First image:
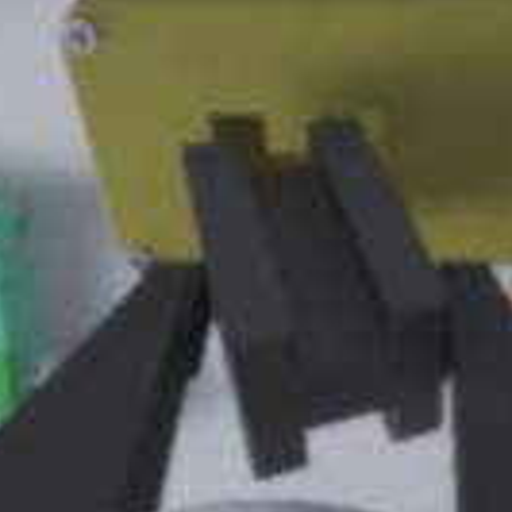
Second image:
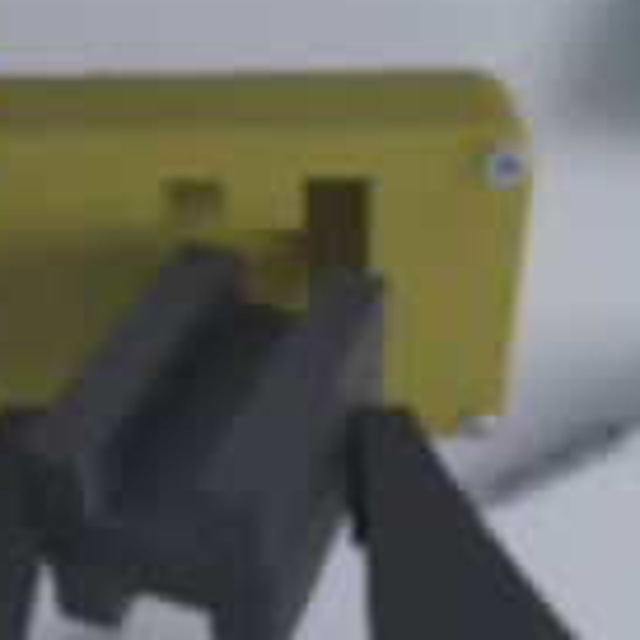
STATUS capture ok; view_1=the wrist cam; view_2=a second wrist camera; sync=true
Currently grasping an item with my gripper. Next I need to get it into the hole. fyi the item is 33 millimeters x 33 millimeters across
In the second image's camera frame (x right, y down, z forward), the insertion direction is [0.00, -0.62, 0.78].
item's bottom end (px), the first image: [275, 195]
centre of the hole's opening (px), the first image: [302, 183]
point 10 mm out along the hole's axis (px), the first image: [297, 212]
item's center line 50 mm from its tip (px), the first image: [345, 385]
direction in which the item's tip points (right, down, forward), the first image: [-0.32, -0.61, 0.72]
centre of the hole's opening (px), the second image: [267, 268]
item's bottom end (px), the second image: [288, 339]
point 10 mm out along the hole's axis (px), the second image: [265, 303]
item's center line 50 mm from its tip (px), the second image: [158, 556]
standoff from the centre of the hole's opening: 12 mm
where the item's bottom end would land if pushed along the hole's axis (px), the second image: [289, 296]
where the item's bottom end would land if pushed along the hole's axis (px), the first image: [282, 160]
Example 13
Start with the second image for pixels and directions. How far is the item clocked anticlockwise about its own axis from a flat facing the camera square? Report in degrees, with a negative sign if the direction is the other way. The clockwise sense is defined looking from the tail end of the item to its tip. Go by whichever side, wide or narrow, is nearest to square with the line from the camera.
25
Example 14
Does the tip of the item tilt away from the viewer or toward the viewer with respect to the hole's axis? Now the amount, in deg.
away, 1°
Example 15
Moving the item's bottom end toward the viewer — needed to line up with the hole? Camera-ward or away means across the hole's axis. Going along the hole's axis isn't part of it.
yes
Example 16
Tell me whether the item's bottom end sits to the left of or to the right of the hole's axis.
right
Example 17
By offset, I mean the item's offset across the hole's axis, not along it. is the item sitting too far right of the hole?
yes
